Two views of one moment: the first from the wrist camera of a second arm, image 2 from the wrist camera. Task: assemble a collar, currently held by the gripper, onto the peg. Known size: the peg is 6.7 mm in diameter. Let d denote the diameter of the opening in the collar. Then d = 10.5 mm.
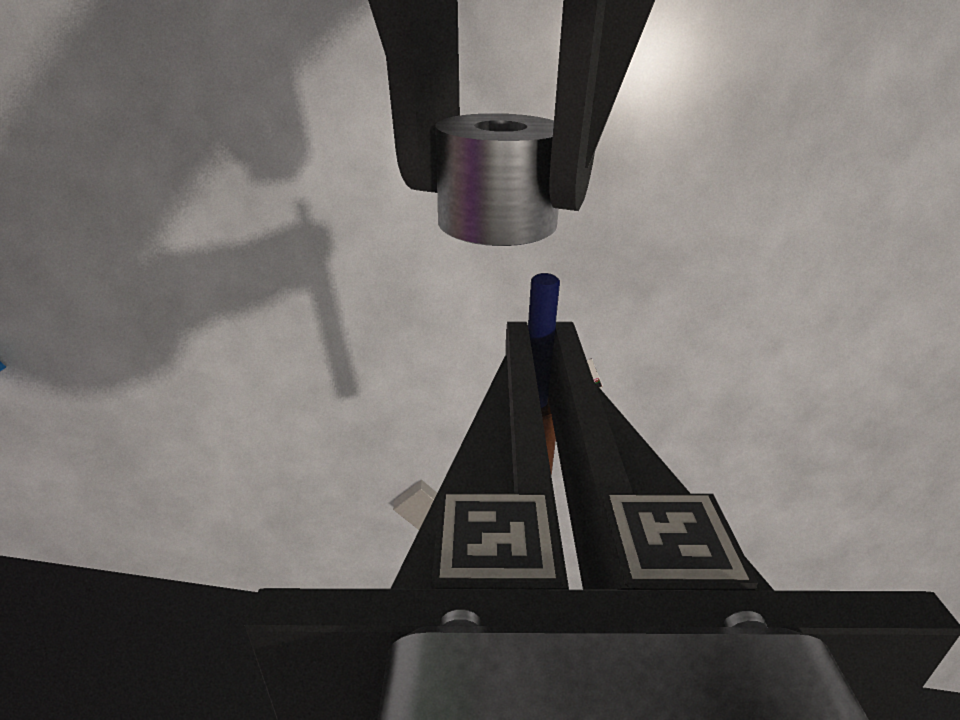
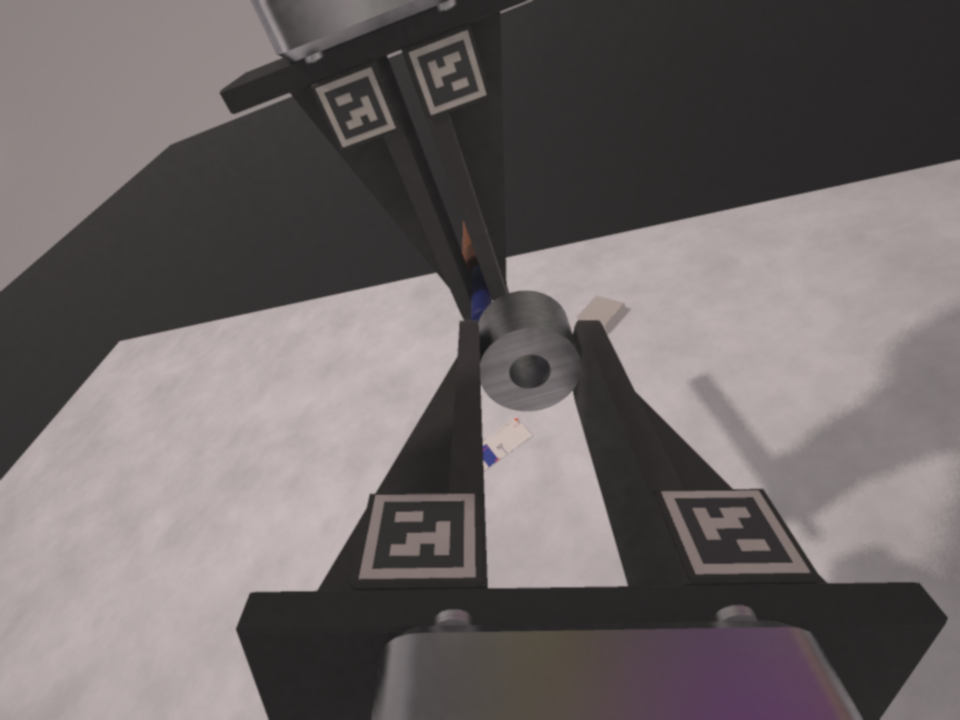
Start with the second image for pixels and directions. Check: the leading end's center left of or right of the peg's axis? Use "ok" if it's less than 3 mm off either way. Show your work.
Leading end at (523, 330), peg at (482, 319)
Gap along the axis ≈ 13.1 mm
Pushed straight on, it lands at (519, 310)
Its miss has a component of 37.4 px right
Scale that way ≈ 3.33 px/mm
Offset = 37.4 / 3.33 = 11.2 mm
So: right
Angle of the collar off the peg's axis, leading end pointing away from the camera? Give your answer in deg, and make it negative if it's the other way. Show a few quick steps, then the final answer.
If it were straight, the collar would be seen about 28° from end-on
It's seen about 32° from end-on
Its back end leans 32 - 28 = 4° away from the camera, so its leading end points towards the camera
So: -4
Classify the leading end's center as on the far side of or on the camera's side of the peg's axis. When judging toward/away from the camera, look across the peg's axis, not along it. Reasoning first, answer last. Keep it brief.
The second image: leading end at (523, 330), peg at (482, 319)
The first image: leading end at (497, 223), peg at (545, 278)
Let g be the gap along the axis, d the offset away from the second image's camera, and s the offset to the right in the second image
s ≈ 11.3 mm
In the second image it looks 3.8 mm out along the axis: 0.44 g + 0.89 d - 0.07 s = 3.8
In the first image it looks 11.1 mm out along the axis: 0.87 g + 0.49 d + 0.03 s = 11.1
Solving: g = 13.1 mm, d = -1.3 mm
So: camera's side
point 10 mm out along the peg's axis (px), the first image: (549, 238)
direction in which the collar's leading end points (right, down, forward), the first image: [-0.02, 0.83, 0.56]
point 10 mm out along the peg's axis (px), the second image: (483, 334)
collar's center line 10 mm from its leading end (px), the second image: (526, 350)
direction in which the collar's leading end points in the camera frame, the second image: [-0.02, -0.56, 0.83]
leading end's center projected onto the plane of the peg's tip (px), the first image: (496, 277)
